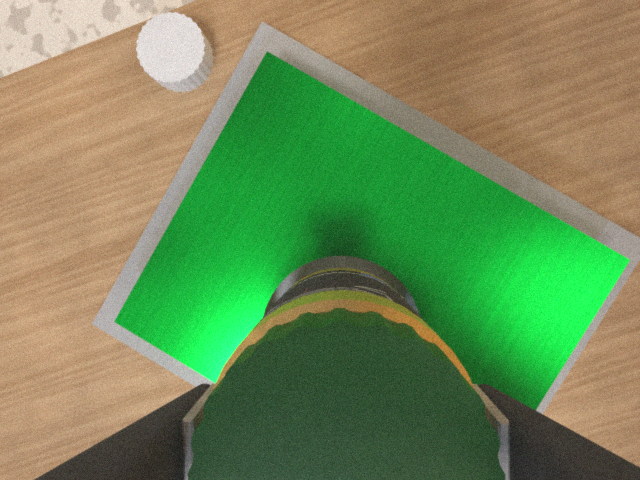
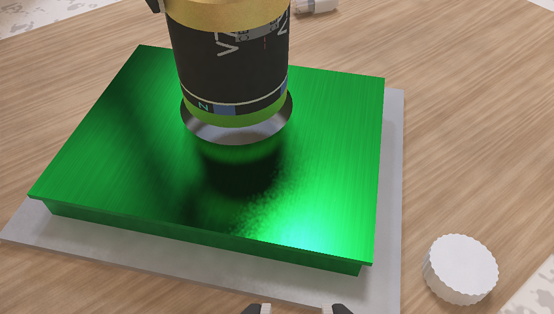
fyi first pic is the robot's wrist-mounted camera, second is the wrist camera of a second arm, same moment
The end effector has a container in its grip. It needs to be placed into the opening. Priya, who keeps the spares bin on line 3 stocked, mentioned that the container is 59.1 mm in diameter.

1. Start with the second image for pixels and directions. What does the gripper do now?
It's lined up and straight, so push it straight in.
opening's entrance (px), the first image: (341, 336)
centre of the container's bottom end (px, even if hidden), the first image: (341, 342)
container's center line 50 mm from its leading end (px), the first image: (342, 395)
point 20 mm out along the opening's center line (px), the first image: (341, 351)
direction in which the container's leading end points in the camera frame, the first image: [0.05, -0.03, 1.00]
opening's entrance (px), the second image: (236, 103)
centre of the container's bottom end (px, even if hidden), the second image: (235, 94)
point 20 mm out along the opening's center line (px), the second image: (234, 76)
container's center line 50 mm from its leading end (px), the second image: (228, 14)
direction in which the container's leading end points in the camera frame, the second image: [-0.01, 0.65, 0.76]
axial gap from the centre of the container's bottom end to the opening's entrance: 7 mm
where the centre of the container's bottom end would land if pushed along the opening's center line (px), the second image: (236, 103)
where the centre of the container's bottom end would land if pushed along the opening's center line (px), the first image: (341, 337)
